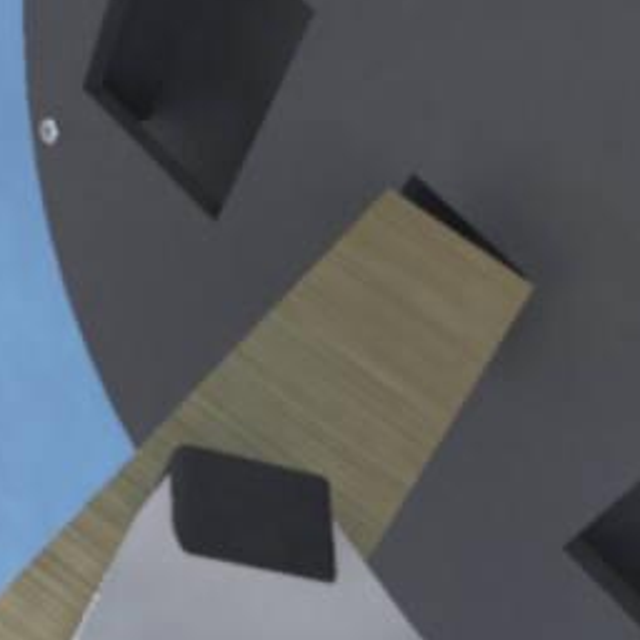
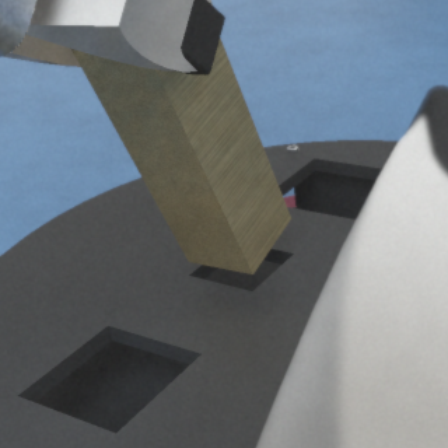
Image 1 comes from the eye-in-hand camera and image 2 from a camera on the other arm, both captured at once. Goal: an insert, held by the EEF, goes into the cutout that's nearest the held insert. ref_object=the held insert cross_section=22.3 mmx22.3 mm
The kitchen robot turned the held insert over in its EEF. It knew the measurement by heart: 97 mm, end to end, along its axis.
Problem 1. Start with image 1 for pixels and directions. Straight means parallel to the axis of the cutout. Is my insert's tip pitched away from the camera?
Yes.
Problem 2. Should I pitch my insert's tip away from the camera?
No.
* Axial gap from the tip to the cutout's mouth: 10 mm
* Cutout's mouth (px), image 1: (426, 284)
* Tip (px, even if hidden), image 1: (418, 297)
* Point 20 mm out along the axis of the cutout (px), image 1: (345, 318)
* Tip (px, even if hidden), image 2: (241, 242)
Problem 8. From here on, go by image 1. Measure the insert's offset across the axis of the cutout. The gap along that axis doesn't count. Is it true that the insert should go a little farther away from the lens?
Yes
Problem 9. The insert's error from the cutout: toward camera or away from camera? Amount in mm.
Toward camera, 5 mm.
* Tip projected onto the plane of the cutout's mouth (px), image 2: (246, 272)
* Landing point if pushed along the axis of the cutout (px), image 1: (457, 280)
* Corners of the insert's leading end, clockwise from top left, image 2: (230, 212), (289, 221), (253, 274), (192, 262)
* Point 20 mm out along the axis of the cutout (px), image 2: (231, 203)
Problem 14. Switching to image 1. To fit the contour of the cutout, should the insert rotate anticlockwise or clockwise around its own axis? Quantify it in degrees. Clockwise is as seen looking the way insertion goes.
0 degrees
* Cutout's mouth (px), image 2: (242, 264)
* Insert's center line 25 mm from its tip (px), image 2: (208, 172)
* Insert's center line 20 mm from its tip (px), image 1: (362, 370)
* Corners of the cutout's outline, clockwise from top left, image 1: (412, 171), (528, 277), (438, 388), (338, 290)
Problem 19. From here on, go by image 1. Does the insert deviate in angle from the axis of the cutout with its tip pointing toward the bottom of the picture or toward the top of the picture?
Up
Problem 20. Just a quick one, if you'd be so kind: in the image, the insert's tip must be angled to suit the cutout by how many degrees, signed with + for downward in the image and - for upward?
+16°
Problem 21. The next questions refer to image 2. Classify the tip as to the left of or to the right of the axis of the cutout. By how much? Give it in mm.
1 mm right
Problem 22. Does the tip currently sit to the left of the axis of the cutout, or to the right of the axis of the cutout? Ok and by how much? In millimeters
1 mm right
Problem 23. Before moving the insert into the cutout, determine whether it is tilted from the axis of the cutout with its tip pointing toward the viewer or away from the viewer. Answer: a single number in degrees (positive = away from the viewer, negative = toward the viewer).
+11
